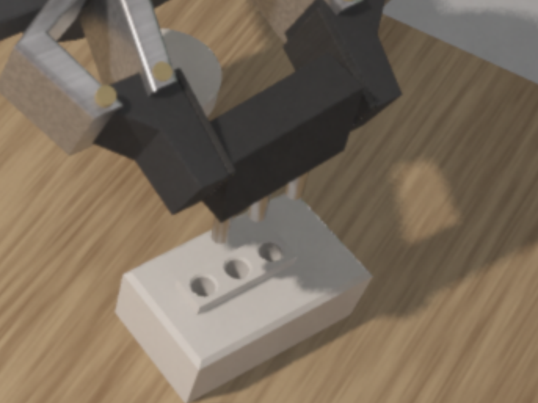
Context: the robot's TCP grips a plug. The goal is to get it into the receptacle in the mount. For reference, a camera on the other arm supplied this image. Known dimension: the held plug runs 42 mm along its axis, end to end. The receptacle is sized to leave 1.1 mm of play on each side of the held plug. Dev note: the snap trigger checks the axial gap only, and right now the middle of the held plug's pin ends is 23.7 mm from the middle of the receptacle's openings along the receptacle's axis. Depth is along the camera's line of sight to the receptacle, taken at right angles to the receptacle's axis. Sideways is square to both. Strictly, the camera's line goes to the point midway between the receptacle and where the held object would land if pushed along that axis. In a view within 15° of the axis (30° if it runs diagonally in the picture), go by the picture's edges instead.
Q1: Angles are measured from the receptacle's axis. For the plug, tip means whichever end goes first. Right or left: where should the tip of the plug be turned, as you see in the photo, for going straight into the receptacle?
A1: left
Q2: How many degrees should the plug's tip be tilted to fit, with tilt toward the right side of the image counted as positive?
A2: -5°
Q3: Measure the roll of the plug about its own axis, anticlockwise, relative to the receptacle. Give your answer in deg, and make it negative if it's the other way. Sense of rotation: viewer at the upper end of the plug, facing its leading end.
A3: 0
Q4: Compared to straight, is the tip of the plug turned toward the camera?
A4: No
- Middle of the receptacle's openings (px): [237, 267]
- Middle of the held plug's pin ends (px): [257, 214]
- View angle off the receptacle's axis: 38°
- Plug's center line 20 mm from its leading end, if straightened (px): [277, 162]
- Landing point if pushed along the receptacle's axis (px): [237, 267]
